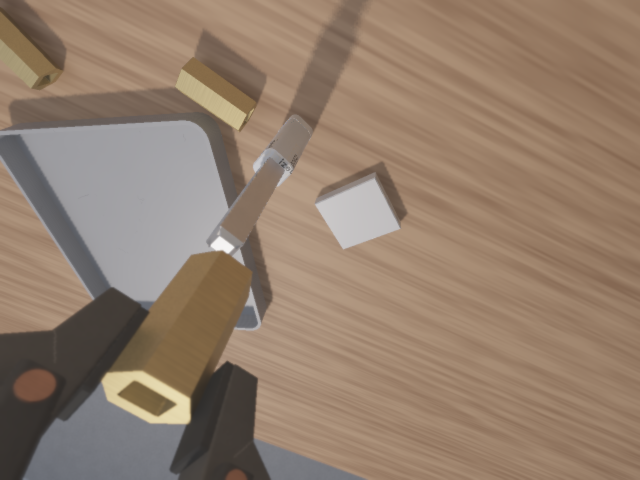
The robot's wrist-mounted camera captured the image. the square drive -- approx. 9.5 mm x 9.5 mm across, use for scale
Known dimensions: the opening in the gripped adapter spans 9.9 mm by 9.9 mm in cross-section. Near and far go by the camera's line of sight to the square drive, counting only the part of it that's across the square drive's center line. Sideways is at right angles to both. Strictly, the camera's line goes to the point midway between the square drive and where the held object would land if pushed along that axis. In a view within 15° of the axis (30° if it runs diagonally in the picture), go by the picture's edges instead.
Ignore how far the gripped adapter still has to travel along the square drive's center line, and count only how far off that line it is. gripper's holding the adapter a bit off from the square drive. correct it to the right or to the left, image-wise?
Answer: to the left
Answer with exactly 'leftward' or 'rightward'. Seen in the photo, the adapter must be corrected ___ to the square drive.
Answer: leftward
